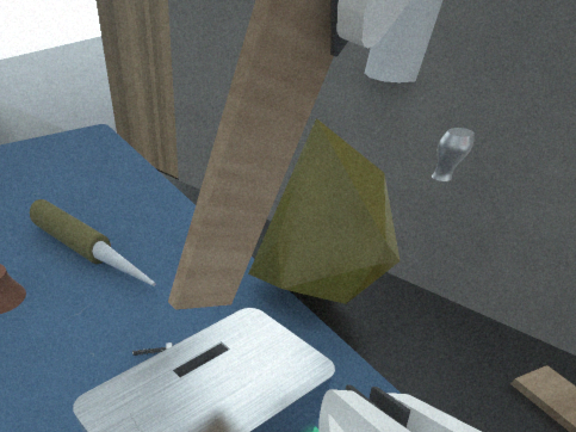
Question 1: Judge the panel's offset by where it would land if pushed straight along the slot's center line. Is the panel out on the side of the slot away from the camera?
No

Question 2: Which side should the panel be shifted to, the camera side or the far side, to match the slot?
The far side, 7.6 mm.

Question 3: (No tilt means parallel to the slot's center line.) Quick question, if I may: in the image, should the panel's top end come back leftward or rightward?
It should come back 20° leftward.

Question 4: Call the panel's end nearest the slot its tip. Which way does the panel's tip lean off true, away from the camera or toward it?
Toward
